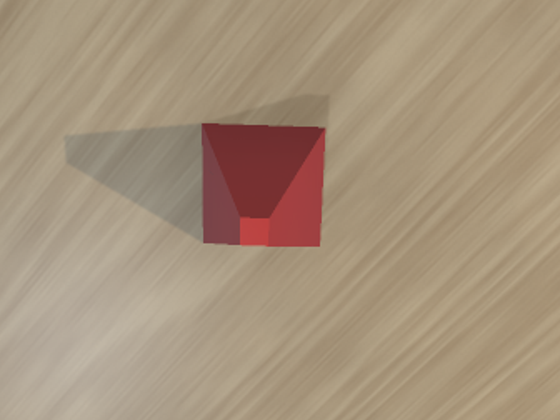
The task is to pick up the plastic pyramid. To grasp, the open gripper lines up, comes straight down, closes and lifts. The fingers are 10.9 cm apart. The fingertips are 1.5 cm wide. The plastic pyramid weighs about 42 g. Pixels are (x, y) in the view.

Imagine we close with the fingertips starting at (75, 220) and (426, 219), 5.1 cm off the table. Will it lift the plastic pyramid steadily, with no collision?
Yes.
